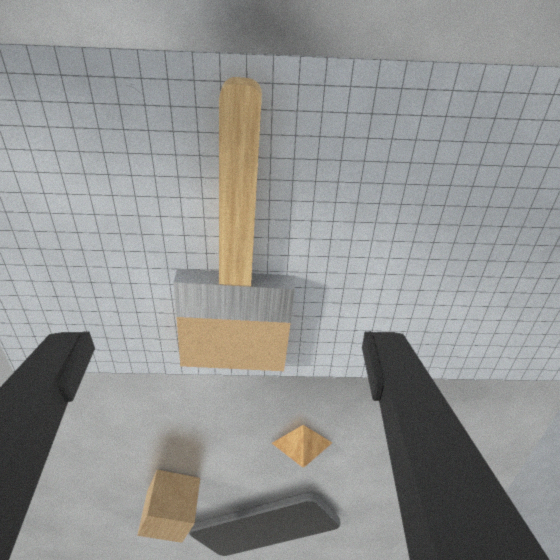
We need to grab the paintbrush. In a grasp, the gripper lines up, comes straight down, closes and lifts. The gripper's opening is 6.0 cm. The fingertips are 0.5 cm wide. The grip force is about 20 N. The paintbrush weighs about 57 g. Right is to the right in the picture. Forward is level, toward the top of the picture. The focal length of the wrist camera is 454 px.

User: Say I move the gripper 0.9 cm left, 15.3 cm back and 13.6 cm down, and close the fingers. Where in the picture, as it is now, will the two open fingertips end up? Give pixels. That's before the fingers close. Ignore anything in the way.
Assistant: (201, 355) and (291, 355)

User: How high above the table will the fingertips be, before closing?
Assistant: 0.5 cm

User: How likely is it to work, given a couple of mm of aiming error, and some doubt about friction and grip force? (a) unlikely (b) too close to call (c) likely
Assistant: a

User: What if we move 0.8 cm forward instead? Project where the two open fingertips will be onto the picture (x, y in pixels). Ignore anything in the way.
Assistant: (83, 311) and (367, 311)

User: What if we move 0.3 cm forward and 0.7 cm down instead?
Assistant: (99, 306) and (359, 306)

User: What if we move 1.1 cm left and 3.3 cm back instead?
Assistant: (83, 427) and (307, 426)

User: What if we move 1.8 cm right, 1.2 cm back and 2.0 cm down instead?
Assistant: (191, 318) and (410, 317)

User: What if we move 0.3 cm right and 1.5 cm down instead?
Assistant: (126, 294) and (366, 294)

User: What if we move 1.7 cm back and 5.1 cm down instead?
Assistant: (153, 265) and (333, 265)
